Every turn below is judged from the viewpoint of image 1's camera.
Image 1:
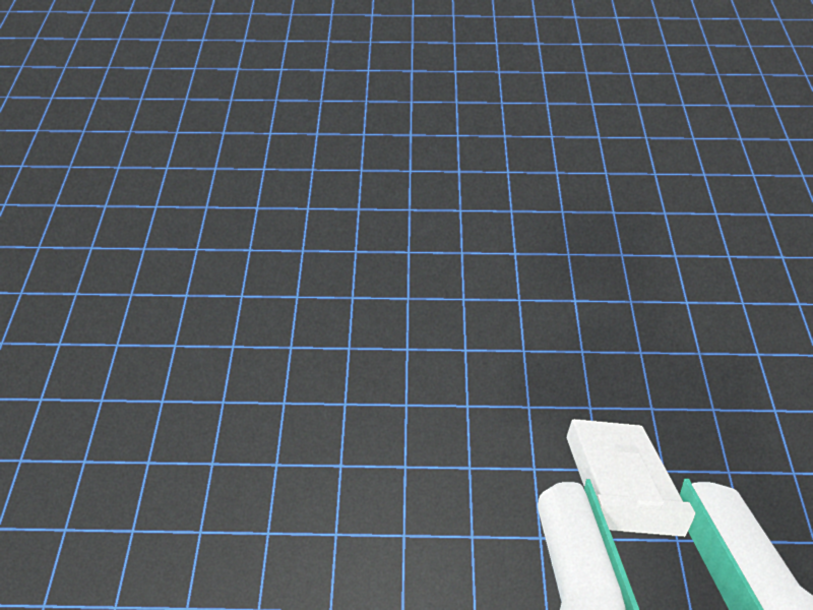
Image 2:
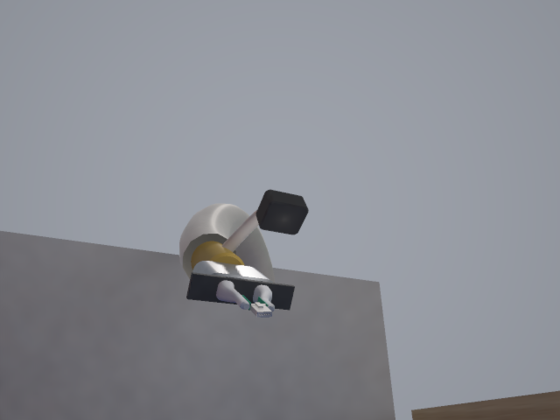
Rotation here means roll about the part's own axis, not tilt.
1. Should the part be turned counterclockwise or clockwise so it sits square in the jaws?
Counterclockwise
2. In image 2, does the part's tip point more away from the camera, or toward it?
Toward
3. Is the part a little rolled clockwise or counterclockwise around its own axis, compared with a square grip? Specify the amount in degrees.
7° clockwise
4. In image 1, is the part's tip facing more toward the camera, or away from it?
Away
